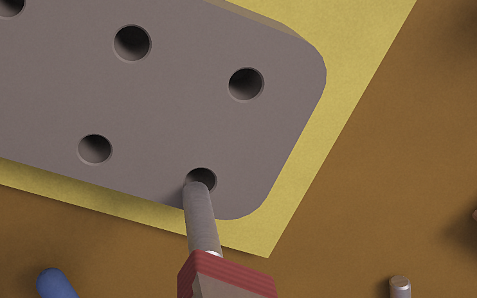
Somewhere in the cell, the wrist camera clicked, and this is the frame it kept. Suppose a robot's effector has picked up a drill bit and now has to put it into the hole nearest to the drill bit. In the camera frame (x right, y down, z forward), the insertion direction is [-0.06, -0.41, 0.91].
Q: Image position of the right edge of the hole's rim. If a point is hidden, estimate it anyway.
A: (215, 179)
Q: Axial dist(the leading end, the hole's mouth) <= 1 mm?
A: yes
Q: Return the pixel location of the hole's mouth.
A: (200, 182)
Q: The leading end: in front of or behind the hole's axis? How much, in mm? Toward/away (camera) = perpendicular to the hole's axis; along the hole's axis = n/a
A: behind, 2.5 mm
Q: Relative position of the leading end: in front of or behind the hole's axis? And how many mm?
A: behind, 2.5 mm
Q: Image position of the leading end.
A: (194, 191)
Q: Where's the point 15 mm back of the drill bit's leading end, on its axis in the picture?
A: (200, 225)
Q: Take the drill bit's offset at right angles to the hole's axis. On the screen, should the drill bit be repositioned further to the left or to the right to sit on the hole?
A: It should be repositioned further to the right.
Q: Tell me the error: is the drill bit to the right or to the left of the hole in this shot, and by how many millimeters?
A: To the left, 1.9 millimeters
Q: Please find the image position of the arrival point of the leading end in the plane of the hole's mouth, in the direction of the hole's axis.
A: (194, 191)
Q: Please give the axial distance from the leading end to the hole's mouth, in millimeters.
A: 0.1 mm
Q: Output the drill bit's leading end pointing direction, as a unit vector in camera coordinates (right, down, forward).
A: [-0.06, -0.41, 0.91]
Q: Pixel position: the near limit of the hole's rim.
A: (197, 169)
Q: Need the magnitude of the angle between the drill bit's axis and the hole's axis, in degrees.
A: 0 degrees
